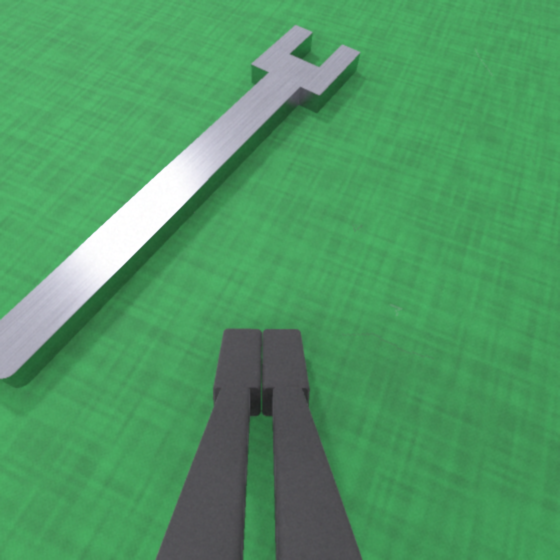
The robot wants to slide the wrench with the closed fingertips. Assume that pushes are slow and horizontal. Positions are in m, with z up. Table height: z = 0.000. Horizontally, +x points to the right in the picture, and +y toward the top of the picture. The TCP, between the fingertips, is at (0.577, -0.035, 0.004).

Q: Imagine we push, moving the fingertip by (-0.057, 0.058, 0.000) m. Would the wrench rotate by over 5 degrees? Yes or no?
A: Yes

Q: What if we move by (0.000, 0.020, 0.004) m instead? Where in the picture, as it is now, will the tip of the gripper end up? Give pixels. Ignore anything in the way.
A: (263, 273)

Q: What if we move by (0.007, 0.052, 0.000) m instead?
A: (287, 200)

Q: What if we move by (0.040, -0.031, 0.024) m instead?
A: (453, 444)

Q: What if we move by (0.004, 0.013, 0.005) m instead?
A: (277, 293)
